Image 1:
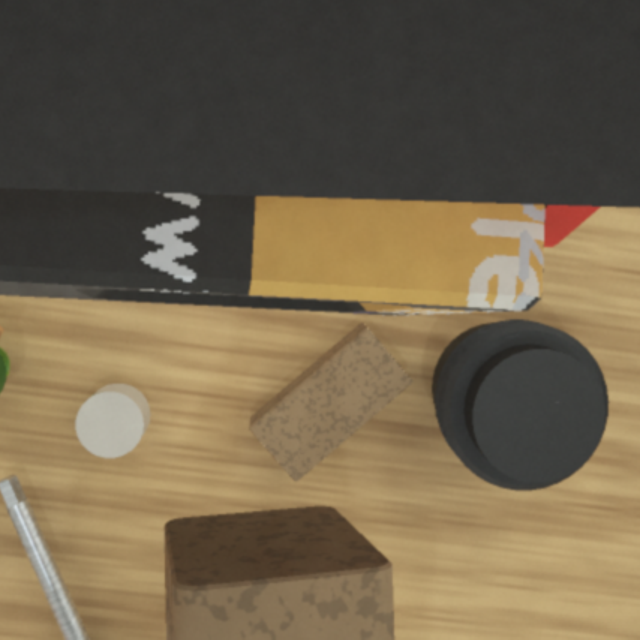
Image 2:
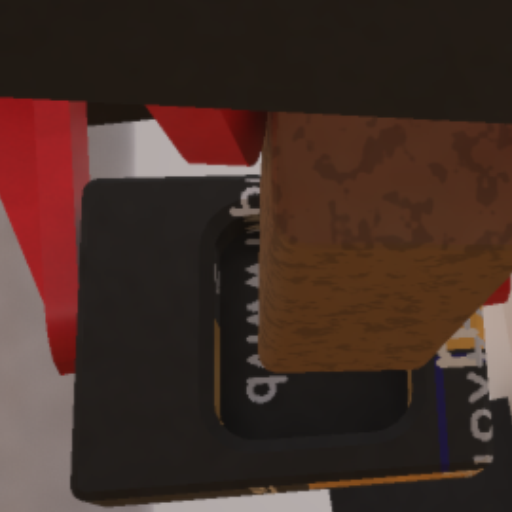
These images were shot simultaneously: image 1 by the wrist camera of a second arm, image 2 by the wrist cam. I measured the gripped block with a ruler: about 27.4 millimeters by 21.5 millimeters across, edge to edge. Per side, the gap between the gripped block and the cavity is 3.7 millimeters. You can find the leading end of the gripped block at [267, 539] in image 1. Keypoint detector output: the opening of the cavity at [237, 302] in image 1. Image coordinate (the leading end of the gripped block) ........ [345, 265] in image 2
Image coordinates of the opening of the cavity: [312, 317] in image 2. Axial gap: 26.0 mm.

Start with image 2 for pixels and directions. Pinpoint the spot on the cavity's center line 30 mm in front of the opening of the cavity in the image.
[308, 264]
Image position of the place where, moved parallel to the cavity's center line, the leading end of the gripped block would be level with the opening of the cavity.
[343, 311]
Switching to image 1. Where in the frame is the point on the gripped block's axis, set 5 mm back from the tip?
[268, 585]
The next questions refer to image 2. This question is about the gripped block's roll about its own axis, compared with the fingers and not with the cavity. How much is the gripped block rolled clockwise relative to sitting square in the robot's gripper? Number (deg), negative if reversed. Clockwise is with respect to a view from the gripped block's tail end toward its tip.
-4.9
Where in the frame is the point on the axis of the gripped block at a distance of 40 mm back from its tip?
[384, 158]
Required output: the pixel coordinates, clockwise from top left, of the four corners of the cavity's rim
[212, 211], [403, 205], [415, 427], [212, 441]
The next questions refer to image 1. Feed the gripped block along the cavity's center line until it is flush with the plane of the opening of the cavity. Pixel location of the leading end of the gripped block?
[279, 304]
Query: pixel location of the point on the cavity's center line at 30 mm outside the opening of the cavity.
[223, 575]
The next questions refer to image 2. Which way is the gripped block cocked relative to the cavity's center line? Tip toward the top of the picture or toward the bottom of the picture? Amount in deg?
up, 0.4°
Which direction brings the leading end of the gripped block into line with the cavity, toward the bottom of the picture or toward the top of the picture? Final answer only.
down
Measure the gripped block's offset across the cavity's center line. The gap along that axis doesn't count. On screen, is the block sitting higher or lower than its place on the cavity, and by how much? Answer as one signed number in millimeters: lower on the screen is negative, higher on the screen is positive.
+1.2 mm
